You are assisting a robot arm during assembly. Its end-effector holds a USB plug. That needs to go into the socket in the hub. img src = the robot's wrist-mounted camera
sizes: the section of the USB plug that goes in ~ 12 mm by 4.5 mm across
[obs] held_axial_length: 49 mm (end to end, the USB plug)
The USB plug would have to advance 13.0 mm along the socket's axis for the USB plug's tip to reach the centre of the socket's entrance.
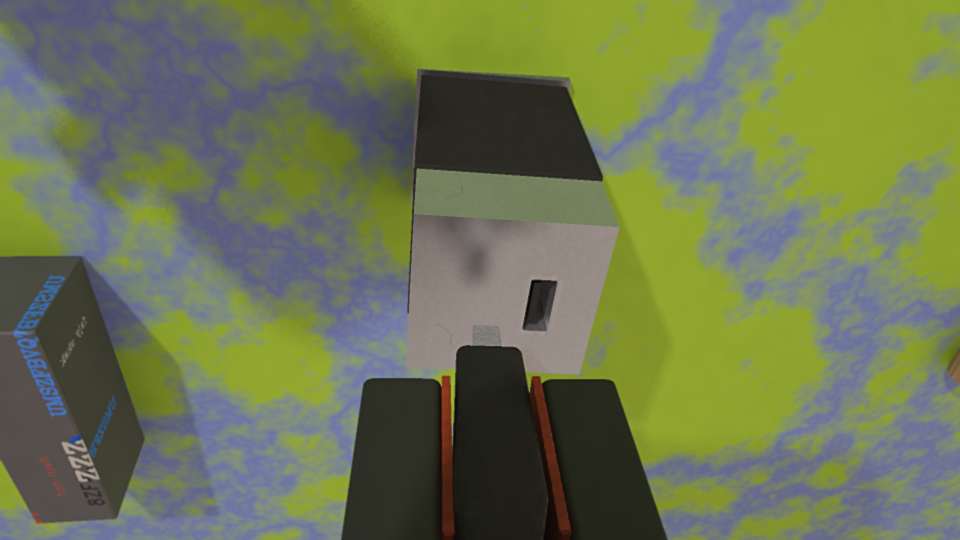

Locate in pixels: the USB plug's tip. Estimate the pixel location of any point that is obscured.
(484,356)

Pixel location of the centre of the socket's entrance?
(539,306)

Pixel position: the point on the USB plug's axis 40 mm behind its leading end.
(495,528)

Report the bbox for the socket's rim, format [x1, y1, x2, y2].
[521, 279, 558, 331]

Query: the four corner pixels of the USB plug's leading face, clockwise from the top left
(472,324), (499,325), (495,388), (469,387)

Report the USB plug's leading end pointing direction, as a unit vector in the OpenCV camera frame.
[-0.02, -0.36, 0.93]

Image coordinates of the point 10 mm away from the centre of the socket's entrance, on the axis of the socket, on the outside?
(546,342)

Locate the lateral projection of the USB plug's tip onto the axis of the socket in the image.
(548,355)

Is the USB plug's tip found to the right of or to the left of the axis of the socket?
Left

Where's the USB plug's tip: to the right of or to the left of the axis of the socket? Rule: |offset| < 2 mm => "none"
Left

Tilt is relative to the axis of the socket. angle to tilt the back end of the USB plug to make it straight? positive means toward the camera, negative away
-16°

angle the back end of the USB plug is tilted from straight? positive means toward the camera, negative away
+16°

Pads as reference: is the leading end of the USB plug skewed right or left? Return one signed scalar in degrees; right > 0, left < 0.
2
